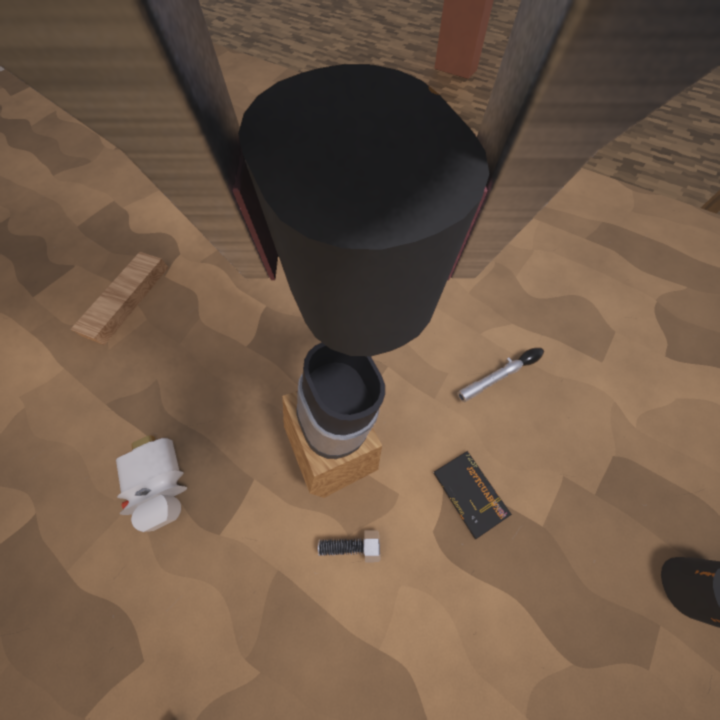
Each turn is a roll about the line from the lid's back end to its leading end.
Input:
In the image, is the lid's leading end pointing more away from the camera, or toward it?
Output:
Away

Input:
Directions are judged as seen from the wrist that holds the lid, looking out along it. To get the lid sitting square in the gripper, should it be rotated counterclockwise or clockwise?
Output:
Clockwise

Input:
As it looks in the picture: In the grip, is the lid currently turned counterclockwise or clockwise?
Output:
Counterclockwise

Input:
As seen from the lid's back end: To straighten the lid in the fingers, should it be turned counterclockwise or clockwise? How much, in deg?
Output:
Clockwise, 25 deg

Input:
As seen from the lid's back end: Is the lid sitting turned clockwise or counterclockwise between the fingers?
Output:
Counterclockwise
